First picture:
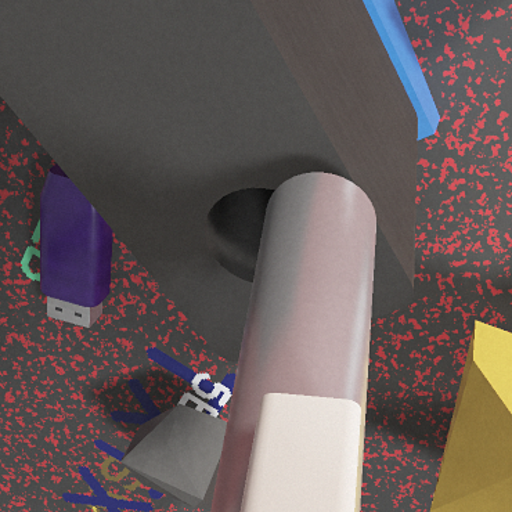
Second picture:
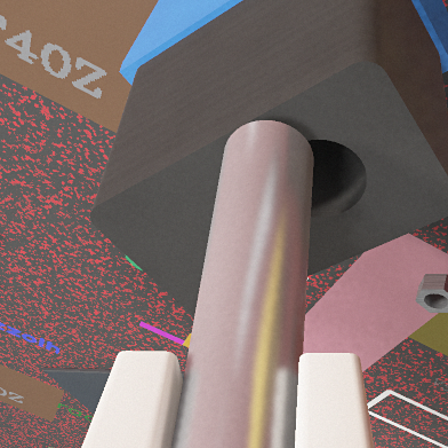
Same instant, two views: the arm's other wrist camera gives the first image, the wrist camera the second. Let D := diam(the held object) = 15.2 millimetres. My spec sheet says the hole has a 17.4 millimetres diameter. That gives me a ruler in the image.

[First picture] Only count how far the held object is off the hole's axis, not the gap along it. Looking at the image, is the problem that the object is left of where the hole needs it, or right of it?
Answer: It's right of it.
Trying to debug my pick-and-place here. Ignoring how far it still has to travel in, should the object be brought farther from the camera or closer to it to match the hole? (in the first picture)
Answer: Farther
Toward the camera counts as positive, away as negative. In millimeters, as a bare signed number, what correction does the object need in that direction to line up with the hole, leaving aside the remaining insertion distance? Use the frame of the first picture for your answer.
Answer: -9
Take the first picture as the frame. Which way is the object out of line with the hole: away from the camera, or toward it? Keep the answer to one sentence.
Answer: It is out of line toward the camera.
